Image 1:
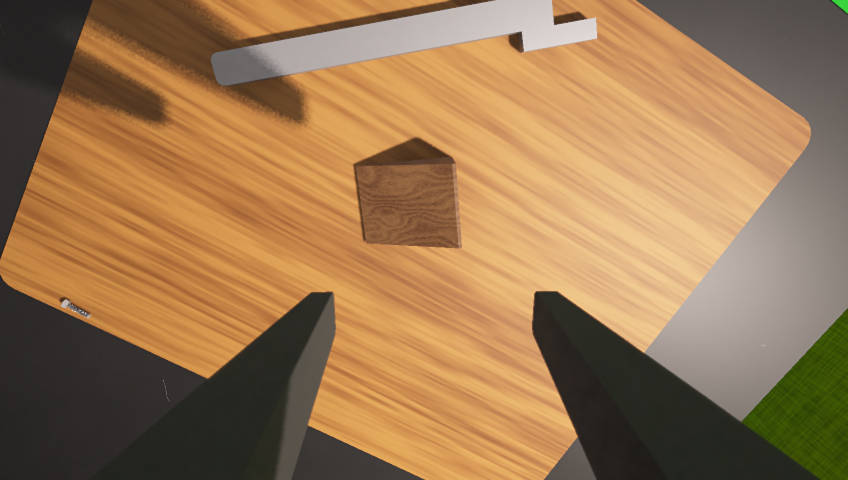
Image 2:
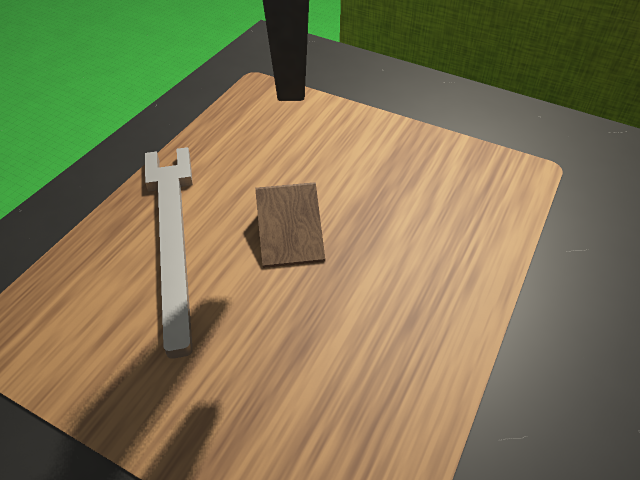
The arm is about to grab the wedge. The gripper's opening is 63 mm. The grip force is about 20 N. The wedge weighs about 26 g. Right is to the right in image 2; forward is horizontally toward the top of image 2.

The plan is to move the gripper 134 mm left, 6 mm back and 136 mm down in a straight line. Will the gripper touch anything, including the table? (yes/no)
no
